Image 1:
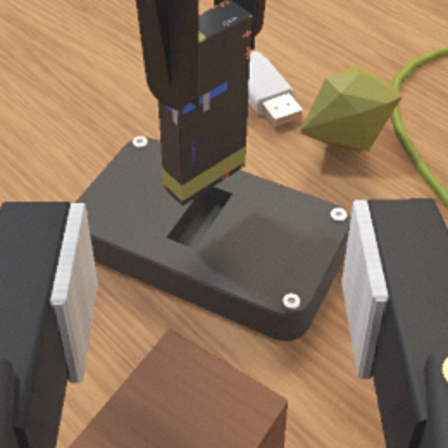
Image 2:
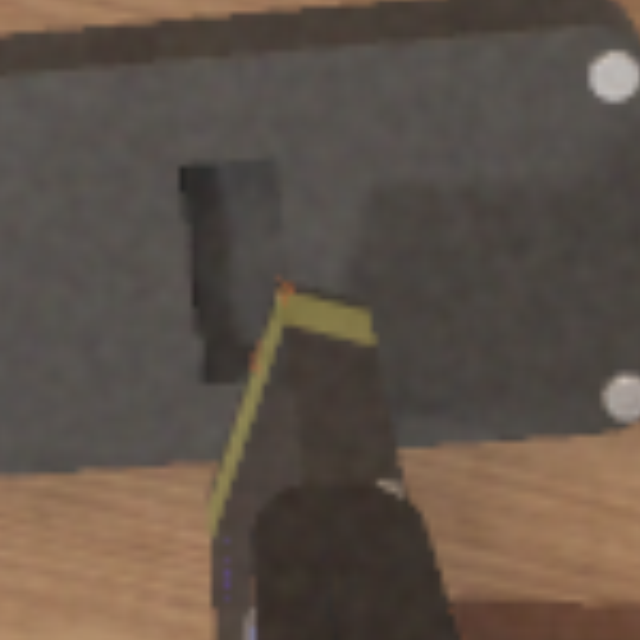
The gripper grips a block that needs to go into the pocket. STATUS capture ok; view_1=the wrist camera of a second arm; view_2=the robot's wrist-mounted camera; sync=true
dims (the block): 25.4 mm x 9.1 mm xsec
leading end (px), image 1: (205, 178)
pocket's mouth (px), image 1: (200, 215)
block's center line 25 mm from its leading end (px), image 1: (204, 120)
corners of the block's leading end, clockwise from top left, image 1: (164, 189), (226, 151), (245, 166), (182, 207)
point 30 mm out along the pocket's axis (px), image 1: (196, 152)
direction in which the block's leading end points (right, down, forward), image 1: [-0.03, 0.67, 0.74]
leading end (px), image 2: (285, 397)
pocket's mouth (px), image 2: (238, 273)
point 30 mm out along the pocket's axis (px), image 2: (238, 410)
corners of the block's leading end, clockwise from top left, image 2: (278, 277), (365, 299), (292, 513), (207, 492)
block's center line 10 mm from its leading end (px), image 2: (291, 450)
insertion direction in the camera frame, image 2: [0.04, -0.32, 0.95]
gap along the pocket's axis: 23.2 mm
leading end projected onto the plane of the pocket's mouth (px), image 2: (281, 293)
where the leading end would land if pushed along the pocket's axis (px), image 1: (208, 225)
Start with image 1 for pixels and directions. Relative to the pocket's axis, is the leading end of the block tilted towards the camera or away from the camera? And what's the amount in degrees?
1 deg away
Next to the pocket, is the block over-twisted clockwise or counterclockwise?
clockwise
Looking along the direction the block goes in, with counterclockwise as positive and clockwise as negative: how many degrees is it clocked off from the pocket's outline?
-22°
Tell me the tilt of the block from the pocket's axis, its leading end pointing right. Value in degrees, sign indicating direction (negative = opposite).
-2
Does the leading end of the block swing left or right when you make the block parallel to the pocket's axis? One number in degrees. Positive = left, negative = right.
-2
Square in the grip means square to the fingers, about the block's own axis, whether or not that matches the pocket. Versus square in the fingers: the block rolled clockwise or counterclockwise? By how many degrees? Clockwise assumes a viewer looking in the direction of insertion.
17 deg clockwise
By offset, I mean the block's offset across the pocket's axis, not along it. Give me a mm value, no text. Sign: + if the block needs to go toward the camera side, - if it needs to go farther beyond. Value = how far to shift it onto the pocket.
-4.8
